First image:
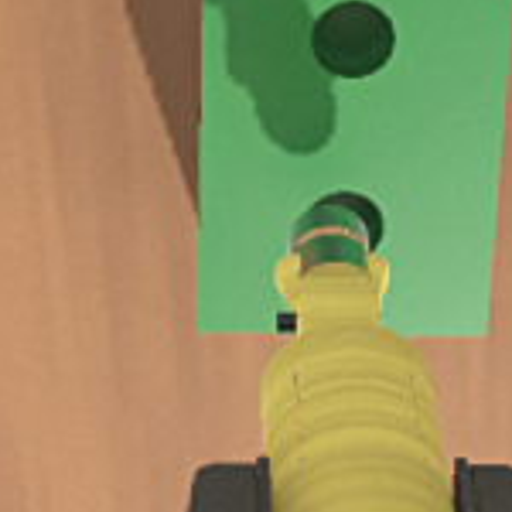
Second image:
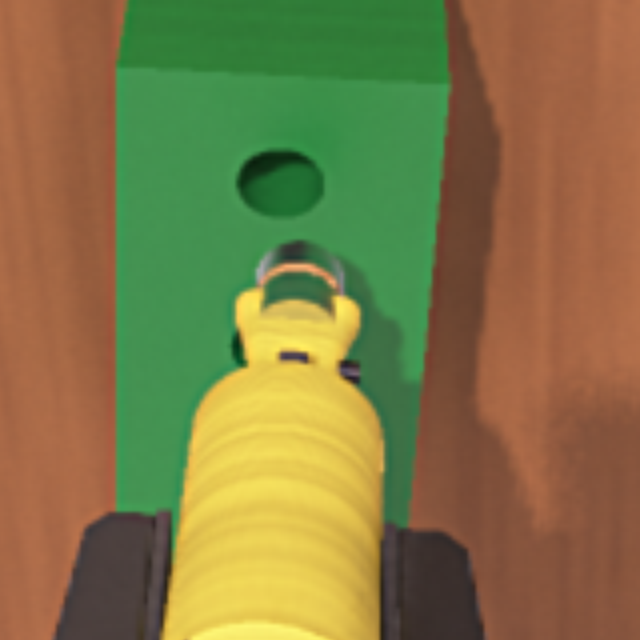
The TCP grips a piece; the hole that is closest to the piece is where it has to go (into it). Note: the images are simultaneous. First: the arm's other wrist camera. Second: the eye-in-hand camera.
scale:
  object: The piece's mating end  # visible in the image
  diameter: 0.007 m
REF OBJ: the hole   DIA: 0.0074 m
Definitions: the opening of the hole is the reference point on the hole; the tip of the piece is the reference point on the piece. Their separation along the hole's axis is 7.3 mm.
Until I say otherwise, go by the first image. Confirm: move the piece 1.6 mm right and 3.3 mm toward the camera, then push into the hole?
Not yet. That move goes the wrong way. Swing the piece's rear end 9° toward the camera, pivoting on its tip. Shift the piece 1.6 mm right and 3.3 mm away from the camera. Then guide it straight in.
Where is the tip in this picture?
[326, 233]
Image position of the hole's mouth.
[343, 227]
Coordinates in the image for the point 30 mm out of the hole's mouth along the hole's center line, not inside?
[363, 399]
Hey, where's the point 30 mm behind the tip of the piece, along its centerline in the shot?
[354, 461]
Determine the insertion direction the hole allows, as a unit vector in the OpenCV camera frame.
[0.00, -0.45, 0.90]
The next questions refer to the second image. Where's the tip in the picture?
[301, 273]
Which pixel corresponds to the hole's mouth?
[280, 184]
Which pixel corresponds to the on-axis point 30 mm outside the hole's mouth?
[267, 459]
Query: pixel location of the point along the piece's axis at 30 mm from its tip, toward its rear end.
[280, 523]
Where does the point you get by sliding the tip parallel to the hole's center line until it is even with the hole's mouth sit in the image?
[303, 214]
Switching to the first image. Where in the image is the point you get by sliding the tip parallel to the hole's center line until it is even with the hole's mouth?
[323, 197]
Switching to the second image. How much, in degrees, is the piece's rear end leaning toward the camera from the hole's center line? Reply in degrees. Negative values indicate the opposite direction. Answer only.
+9
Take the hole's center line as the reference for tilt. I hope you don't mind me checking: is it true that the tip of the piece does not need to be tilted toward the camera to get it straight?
No
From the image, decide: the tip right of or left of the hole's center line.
Right
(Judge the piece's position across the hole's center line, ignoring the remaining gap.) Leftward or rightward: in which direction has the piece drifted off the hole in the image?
Rightward
